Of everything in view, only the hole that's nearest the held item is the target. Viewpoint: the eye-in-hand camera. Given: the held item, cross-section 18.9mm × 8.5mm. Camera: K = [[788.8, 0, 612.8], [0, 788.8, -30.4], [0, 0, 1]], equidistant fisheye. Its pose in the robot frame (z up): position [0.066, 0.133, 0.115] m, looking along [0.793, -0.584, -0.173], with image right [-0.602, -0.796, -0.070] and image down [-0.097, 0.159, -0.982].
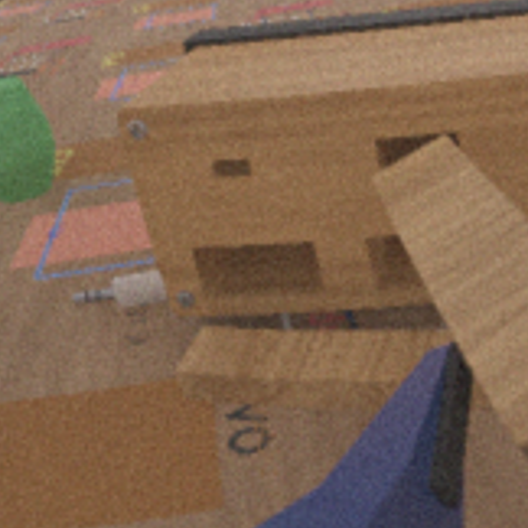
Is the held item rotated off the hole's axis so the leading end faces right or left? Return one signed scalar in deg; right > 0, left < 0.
-14
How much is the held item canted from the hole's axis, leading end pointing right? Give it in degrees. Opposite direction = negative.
-14
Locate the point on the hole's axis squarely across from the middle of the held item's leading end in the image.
(415, 171)
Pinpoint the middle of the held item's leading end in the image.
(416, 171)
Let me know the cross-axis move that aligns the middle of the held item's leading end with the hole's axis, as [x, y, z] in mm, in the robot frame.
[0.1, 0.2, -0.1]
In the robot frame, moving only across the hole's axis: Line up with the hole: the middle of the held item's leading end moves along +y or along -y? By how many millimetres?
+y, 0.2 mm
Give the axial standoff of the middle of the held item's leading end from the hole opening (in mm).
10.6 mm
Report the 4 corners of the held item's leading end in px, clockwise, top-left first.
(373, 177), (443, 136), (459, 164), (390, 205)
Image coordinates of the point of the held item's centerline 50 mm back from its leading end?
(479, 258)
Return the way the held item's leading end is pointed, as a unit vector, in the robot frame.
[0.98, -0.19, -0.08]
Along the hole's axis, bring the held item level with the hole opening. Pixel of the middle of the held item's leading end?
(419, 153)
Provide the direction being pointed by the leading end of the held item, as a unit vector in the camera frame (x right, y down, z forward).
[-0.43, -0.05, 0.90]
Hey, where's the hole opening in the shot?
(418, 153)
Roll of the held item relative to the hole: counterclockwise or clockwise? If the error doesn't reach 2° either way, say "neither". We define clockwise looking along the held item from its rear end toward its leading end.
counterclockwise
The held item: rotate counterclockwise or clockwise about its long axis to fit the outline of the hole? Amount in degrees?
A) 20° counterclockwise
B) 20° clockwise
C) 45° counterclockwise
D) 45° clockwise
B
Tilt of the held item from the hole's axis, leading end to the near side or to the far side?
far side
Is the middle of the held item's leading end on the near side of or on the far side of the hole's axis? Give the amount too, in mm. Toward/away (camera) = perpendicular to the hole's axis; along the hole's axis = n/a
near side, 0.1 mm
